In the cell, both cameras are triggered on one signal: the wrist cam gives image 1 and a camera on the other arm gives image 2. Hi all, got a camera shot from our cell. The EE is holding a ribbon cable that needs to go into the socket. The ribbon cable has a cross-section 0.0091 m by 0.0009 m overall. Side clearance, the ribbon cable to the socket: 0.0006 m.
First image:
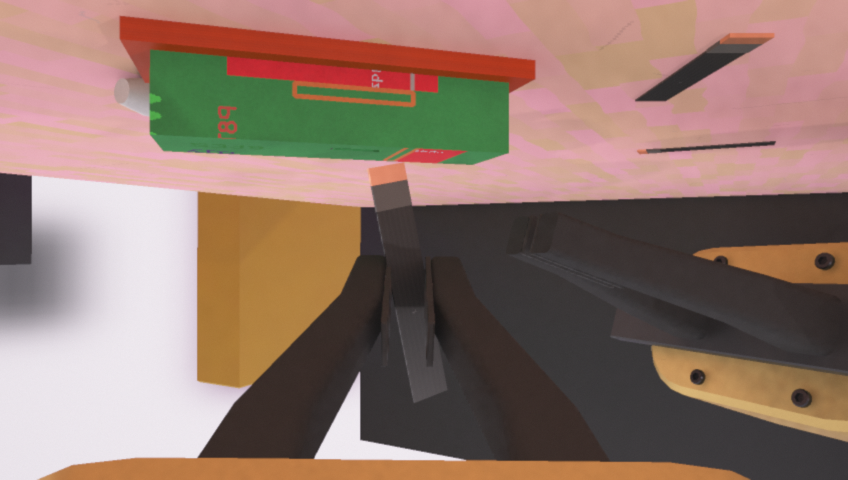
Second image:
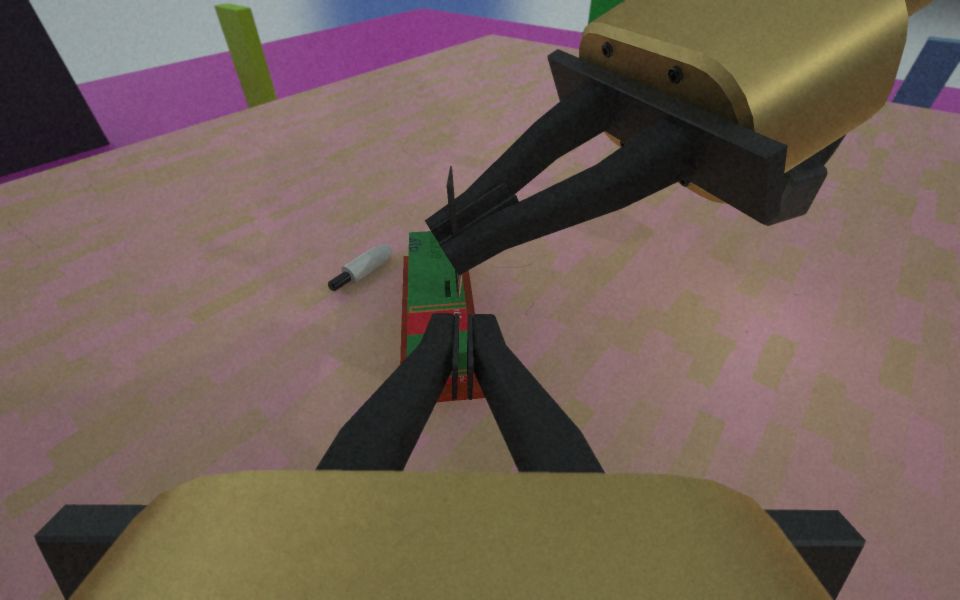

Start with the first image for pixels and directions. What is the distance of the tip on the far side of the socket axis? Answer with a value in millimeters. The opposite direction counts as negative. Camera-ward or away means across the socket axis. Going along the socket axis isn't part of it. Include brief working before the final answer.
The first image: tip at [385, 165], socket at [358, 150]
The second image: tip at [459, 288], socket at [447, 288]
Let g be the gap along the axis, d the offset away from the first image's camera, and s the offset to the right in the first image
s ≈ 6.4 mm
In the first image it looks 3.4 mm out along the axis: 0.99 g + 0.15 d = 3.4
In the second image it looks 4.7 mm across the axis (right is positive): -0.97 d + 0.23 s = 4.7
Solving: g = 3.9 mm, d = -3.3 mm
Answer: -3.3
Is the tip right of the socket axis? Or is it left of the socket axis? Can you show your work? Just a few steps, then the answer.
Tip at [385, 165], socket at [358, 150]
Gap along the axis ≈ 4.0 mm
Pushed straight in, it lands at [385, 148]
Its miss has a component of 27.8 px right
Scale that way ≈ 4.34 px/mm
Offset = 27.8 / 4.34 = 6.4 mm
Answer: Right
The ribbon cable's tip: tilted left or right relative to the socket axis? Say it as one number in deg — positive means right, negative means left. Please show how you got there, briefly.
Tip at [385, 165]
50 mm back along its center line: [426, 374]
If it were straight, that would be at [385, 384]
The difference has a component of 42.0 px right
At about 4.29 px/mm, that's 42.0 / 4.29 = 9.8 mm
Its tail end leans asin(9.8 / 50) = 11° that way, so its tip points left
Answer: -11
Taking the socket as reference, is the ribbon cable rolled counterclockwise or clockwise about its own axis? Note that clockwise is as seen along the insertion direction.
Clockwise
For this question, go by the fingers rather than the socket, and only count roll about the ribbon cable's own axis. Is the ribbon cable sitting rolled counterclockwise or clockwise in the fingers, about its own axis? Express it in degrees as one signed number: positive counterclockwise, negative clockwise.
-28
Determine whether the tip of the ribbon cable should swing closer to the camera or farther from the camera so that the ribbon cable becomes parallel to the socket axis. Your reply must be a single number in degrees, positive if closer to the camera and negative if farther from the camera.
-5
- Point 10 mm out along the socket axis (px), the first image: [358, 192]
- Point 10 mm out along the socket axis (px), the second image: [446, 269]
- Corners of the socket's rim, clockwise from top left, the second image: [444, 280], [449, 280], [451, 296], [445, 296]
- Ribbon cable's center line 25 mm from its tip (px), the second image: [455, 245]
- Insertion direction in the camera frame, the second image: [0.01, 0.74, 0.67]
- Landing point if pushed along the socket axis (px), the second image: [460, 296]
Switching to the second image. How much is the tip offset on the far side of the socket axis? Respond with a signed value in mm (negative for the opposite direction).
-5.4
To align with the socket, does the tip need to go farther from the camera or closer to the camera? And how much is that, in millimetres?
5.4 mm farther
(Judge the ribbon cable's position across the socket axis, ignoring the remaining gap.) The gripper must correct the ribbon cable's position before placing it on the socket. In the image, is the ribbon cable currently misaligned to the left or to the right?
To the right
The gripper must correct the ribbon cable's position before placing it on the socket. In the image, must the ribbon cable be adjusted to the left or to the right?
To the left
